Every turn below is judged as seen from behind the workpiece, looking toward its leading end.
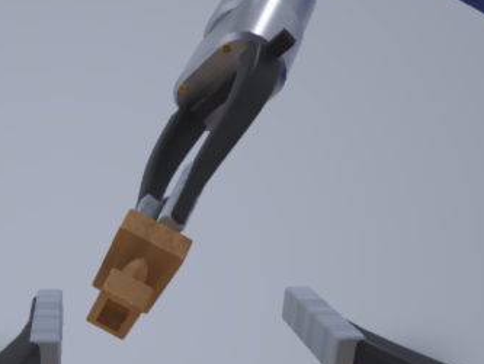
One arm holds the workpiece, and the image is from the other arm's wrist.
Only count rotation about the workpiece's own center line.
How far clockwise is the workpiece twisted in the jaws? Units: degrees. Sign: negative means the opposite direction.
+19
